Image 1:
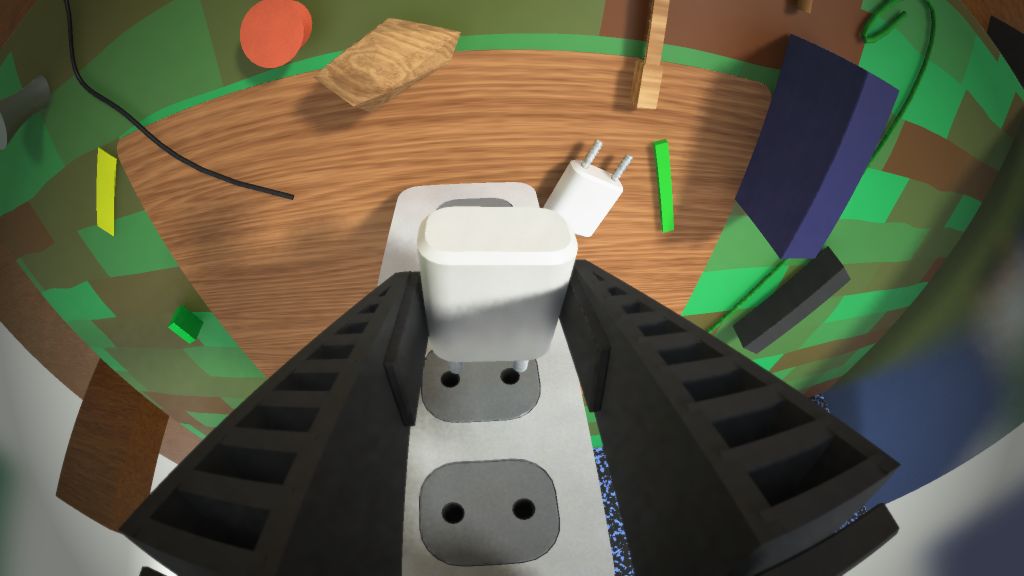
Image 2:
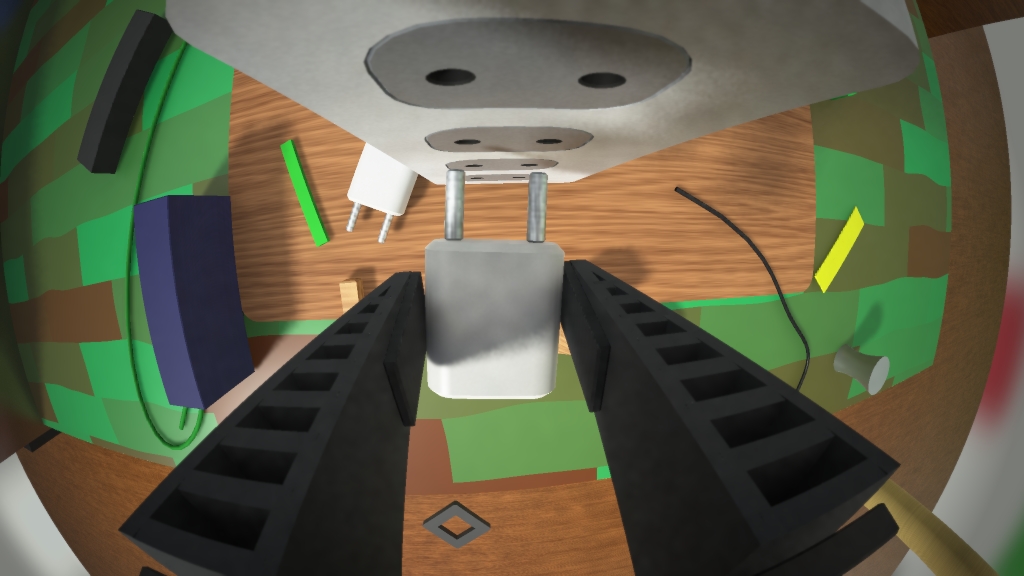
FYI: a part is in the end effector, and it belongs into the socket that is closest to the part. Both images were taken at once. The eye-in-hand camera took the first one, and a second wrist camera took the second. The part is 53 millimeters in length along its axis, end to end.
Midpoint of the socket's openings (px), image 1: [480, 377]
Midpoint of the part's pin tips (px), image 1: [488, 367]
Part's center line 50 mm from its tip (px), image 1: [497, 237]
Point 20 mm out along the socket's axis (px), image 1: [477, 342]
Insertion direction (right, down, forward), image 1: [-0.04, 0.67, 0.74]
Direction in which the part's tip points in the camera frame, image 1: [-0.09, 0.67, 0.73]
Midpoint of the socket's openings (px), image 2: [508, 141]
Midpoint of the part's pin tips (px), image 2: [497, 170]
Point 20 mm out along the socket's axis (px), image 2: [510, 226]
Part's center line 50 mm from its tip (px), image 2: [491, 376]
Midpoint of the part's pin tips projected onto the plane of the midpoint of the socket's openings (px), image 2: [496, 140]
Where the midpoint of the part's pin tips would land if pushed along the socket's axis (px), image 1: [488, 379]
